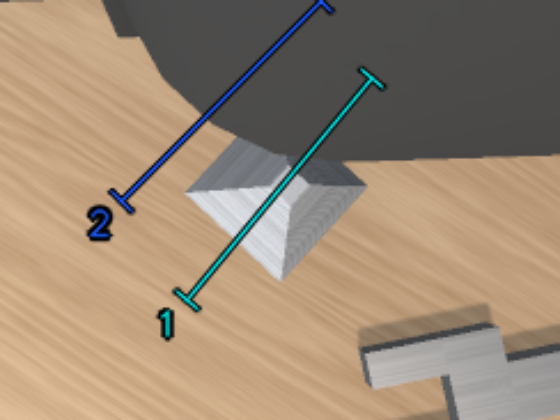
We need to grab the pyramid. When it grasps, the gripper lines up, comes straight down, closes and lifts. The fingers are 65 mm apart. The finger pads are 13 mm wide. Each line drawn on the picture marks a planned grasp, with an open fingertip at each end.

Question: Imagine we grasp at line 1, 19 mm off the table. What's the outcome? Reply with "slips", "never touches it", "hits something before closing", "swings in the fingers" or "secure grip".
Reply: secure grip
